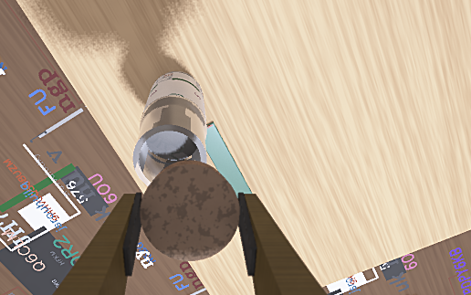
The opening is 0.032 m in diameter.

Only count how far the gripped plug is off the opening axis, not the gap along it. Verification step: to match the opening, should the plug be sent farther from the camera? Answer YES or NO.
YES
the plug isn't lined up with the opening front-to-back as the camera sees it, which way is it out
forward, toward the camera
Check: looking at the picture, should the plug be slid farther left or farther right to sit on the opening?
Farther left
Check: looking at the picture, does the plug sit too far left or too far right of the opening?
Too far right
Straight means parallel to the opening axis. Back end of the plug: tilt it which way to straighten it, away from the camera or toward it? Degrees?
Away from the camera, 15°
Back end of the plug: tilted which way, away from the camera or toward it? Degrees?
Toward the camera, 15°
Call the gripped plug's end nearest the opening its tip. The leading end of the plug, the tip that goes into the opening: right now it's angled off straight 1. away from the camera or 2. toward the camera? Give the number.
1
